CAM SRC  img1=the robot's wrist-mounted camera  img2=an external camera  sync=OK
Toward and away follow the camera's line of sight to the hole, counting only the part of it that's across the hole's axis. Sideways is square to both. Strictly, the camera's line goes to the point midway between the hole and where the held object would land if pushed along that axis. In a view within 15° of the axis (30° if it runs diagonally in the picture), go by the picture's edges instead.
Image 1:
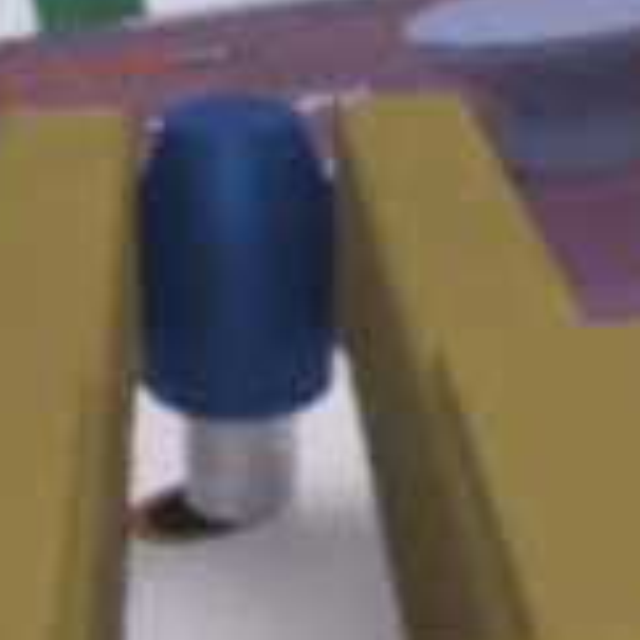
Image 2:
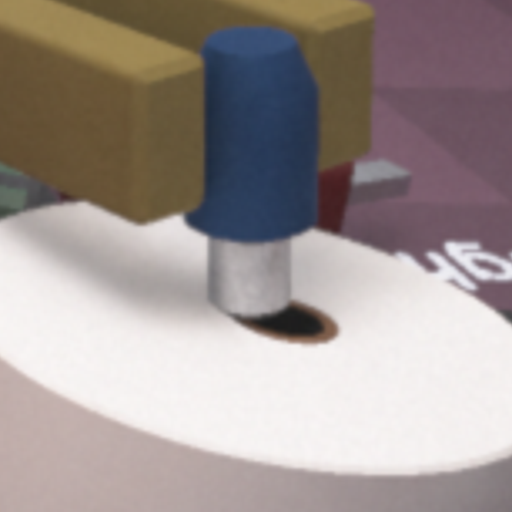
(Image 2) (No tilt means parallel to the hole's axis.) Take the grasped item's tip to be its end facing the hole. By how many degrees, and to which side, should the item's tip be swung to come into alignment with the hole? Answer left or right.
11 degrees, left
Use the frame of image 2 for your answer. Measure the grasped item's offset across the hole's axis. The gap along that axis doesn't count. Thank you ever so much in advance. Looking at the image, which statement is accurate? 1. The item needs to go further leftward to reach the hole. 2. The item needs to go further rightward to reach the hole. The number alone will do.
2
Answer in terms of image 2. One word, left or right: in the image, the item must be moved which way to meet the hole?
right
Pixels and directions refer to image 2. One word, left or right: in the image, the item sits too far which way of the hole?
left
